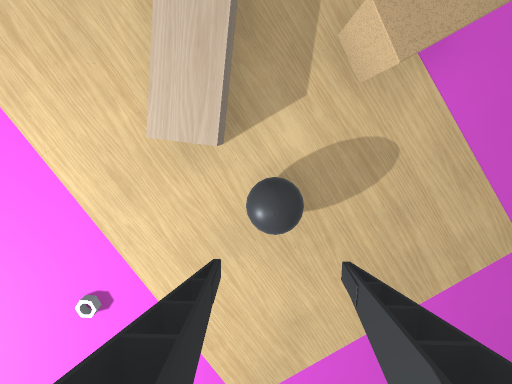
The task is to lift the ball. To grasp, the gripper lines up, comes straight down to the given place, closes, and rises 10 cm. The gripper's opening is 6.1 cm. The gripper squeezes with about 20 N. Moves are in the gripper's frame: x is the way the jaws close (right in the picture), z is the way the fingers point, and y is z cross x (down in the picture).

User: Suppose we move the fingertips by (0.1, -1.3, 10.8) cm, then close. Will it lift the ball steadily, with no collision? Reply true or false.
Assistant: true
